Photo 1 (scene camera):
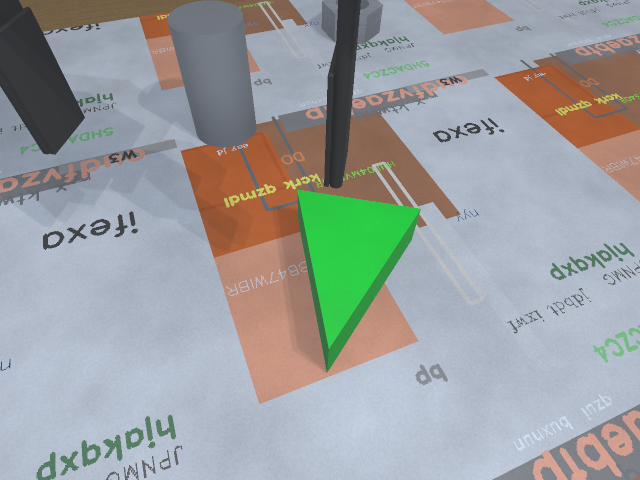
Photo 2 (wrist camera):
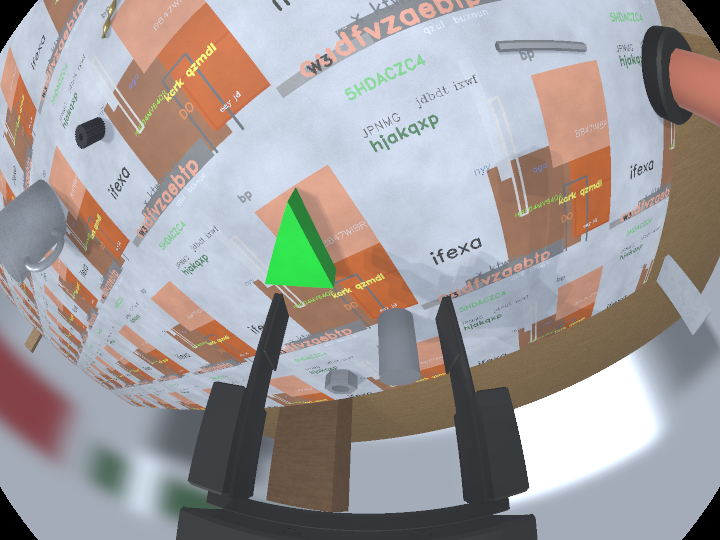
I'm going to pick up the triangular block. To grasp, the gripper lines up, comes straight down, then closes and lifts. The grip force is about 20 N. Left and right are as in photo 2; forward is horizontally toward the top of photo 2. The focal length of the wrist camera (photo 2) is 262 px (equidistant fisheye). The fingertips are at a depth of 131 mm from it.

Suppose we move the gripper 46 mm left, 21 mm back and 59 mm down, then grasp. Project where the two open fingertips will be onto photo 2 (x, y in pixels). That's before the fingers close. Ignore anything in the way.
[251, 263] and [354, 264]

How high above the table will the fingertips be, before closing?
16 mm

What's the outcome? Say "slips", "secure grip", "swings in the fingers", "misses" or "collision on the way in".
secure grip
